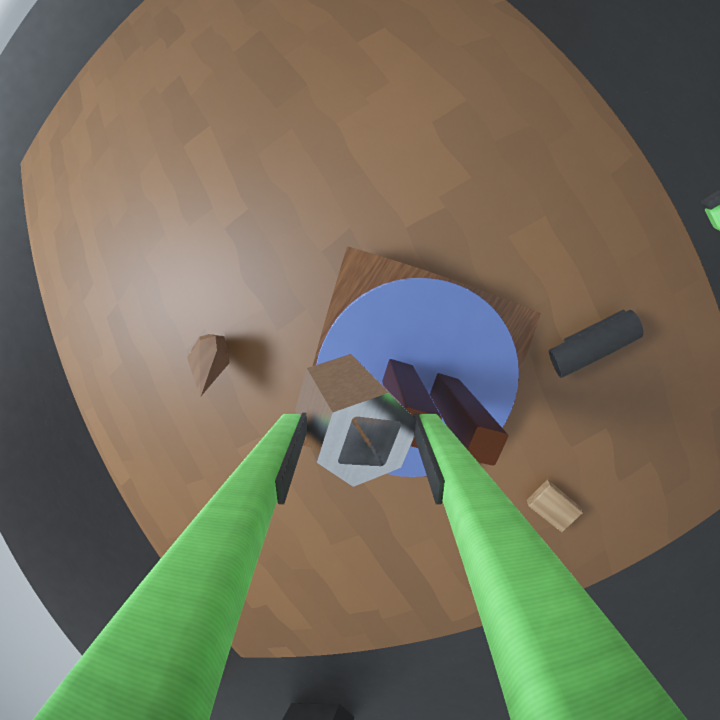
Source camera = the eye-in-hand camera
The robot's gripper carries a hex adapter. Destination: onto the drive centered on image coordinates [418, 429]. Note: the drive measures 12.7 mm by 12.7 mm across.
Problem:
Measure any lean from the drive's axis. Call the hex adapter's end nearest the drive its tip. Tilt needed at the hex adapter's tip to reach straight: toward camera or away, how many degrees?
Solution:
Away, 11.3°
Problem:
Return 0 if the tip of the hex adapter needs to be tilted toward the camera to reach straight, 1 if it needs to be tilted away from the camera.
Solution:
1
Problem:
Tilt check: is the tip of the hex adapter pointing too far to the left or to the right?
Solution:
left
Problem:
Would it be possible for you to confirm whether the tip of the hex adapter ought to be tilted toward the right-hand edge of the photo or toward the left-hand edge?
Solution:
It ought to be tilted toward the right-hand edge.
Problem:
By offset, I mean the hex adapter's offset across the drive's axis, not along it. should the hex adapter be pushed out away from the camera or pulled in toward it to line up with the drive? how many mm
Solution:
pushed out away from the camera, 17.0 mm
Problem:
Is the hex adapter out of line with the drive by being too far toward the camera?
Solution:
Yes
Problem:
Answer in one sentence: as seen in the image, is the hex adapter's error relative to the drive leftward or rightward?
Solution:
Its error is leftward.
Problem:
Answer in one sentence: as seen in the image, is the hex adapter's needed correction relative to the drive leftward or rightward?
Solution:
Its needed correction is rightward.
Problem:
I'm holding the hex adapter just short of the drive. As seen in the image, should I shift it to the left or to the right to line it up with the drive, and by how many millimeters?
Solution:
To the right, 23.2 mm
